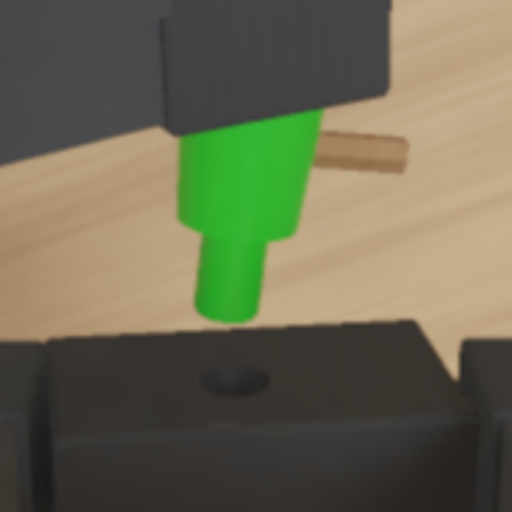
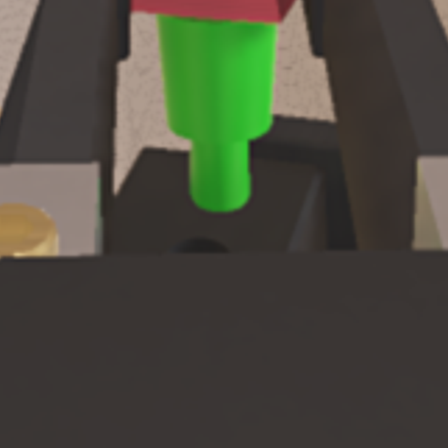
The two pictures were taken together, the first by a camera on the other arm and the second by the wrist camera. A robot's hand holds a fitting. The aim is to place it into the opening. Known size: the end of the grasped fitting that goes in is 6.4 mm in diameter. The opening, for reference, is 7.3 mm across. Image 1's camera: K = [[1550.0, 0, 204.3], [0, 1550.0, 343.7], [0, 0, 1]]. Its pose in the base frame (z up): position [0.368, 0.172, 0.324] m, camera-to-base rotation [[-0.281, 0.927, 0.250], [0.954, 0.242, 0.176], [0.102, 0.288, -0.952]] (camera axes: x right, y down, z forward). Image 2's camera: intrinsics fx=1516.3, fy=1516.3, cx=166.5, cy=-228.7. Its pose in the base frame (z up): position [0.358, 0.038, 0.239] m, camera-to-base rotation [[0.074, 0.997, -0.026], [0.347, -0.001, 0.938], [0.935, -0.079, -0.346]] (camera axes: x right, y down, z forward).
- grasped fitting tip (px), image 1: x=225, y=312
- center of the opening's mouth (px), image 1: x=234, y=380
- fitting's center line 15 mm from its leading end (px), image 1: x=244, y=162
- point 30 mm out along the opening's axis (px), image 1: x=237, y=86
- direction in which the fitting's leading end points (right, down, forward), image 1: [-0.11, 0.91, 0.39]
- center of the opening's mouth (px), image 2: x=197, y=256
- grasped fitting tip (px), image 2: x=220, y=199
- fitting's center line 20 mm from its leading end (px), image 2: x=216, y=28
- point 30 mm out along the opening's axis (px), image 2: x=186, y=19
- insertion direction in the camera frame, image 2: [0.05, 0.95, 0.29]
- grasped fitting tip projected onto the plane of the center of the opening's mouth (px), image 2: x=223, y=267
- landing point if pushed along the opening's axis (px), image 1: x=224, y=396

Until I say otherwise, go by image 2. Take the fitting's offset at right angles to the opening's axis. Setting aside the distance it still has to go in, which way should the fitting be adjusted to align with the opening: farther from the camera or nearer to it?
Farther

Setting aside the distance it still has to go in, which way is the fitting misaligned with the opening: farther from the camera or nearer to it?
Nearer

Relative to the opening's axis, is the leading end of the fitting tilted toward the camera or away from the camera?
toward

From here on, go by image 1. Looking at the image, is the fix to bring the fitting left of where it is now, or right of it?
The fix is to bring it right.

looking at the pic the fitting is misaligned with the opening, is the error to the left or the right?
to the left
